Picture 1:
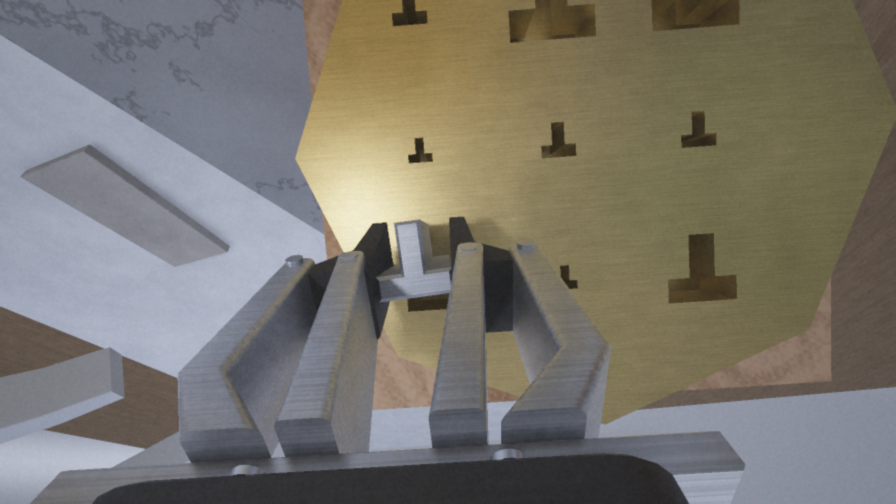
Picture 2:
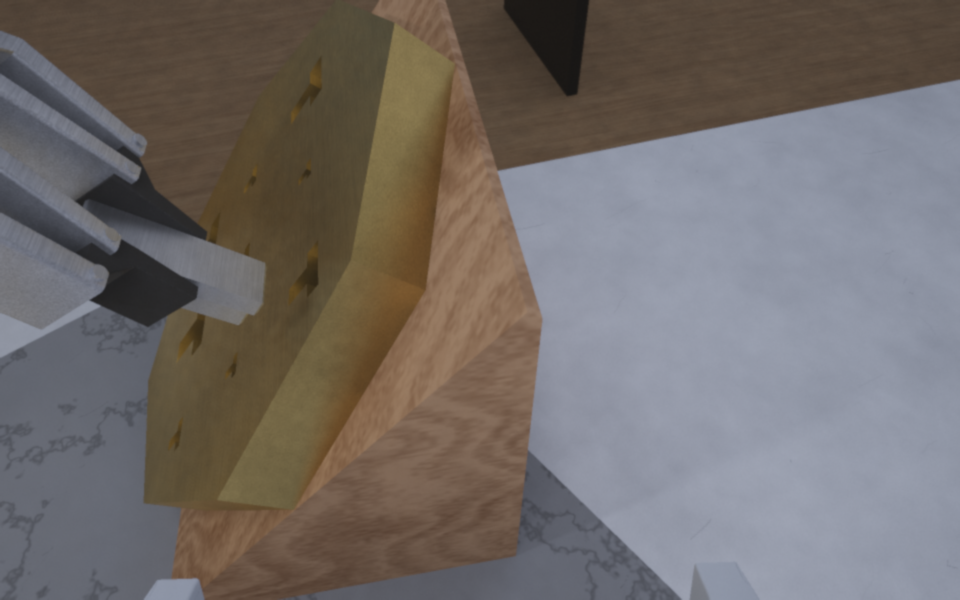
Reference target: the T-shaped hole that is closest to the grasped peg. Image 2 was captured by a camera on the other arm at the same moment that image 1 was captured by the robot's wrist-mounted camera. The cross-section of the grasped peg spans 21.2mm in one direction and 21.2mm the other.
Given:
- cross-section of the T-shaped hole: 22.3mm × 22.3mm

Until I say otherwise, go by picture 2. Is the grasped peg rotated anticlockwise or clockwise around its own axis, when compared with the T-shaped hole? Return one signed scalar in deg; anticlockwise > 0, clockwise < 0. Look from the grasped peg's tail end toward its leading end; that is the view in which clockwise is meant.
4
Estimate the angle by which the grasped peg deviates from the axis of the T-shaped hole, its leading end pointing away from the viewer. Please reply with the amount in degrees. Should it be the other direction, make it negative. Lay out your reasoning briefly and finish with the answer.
If it were straight, the grasped peg would be seen about 74° from end-on
It's seen about 76° from end-on
Its tail end leans 76 - 74 = 2° away from the viewer, so its leading end points toward the viewer
Answer: -2
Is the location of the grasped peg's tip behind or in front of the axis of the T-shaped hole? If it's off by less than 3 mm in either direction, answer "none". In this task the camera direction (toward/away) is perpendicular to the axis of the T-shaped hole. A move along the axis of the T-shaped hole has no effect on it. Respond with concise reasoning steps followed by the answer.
Leading end at (253, 301), T-shaped hole at (303, 280)
Gap along the axis ≈ 10.4 mm
Pushed straight in, it lands at (280, 310)
Its miss has a component of 11.1 px away from the viewer
Scale that way ≈ 0.9 px/mm
Offset = 11.1 / 0.9 = 12.3 mm
Answer: Behind
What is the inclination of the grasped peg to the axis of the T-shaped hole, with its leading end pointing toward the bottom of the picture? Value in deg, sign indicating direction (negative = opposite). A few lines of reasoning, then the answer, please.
Leading end at (253, 301)
20 mm back along its center line: (199, 283)
If it were straight, that would be at (199, 283)
The difference has a component of 0.4 px toward the top of the picture
At about 2.85 px/mm, that's 0.4 / 2.85 = 0.1 mm
Its tail end leans asin(0.1 / 20) = 0° that way
Answer: 0
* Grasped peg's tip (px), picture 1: (423, 249)
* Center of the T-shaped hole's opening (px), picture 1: (430, 286)
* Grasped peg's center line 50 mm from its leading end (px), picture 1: (414, 257)
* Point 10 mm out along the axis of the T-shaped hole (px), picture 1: (428, 290)
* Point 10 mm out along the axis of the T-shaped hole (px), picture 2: (277, 270)
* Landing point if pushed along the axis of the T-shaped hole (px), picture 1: (425, 248)
